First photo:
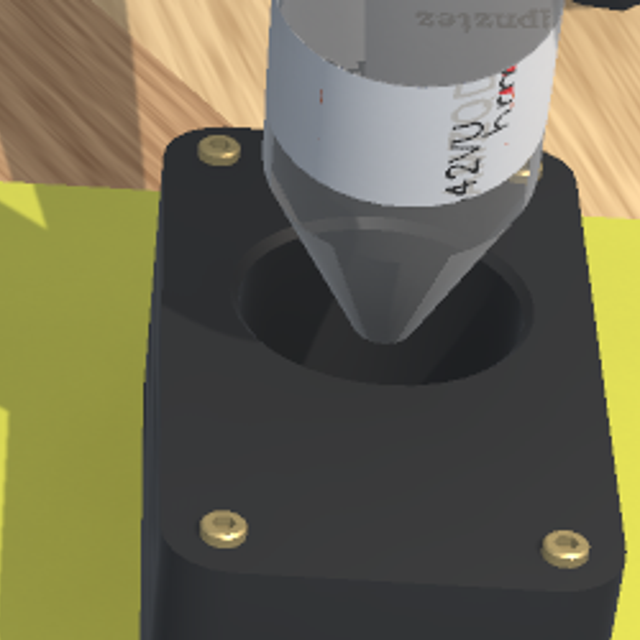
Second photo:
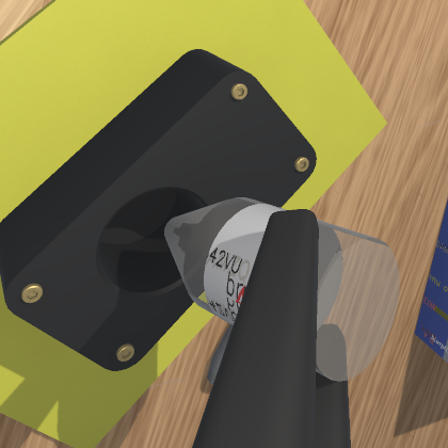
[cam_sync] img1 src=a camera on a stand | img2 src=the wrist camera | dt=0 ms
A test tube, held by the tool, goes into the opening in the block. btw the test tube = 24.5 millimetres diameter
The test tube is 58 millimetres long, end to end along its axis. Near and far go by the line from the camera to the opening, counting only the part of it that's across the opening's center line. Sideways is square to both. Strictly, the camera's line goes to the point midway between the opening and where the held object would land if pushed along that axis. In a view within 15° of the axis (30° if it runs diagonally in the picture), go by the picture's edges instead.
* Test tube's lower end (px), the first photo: (383, 318)
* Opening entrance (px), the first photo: (382, 298)
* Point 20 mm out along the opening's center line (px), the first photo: (405, 113)
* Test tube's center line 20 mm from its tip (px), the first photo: (399, 172)
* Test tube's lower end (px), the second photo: (175, 229)
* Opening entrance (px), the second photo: (158, 242)
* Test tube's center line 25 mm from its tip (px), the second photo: (240, 257)
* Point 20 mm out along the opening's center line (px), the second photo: (187, 285)
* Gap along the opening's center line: 1.0 mm
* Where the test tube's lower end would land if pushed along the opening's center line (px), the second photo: (173, 227)
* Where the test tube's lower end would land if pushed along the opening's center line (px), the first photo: (382, 327)
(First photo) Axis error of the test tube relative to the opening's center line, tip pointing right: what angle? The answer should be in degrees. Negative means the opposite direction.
1
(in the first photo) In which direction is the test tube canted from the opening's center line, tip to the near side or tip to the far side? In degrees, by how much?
16 degrees to the far side
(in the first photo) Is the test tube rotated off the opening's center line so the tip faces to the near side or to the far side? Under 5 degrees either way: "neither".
Far side
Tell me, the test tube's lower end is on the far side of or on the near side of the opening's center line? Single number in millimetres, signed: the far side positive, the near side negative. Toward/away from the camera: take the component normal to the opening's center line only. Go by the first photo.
-4.9
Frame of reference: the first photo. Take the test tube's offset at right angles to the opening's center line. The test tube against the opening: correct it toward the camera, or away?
away
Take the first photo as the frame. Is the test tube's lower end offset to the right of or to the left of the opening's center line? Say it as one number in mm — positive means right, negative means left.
0.4
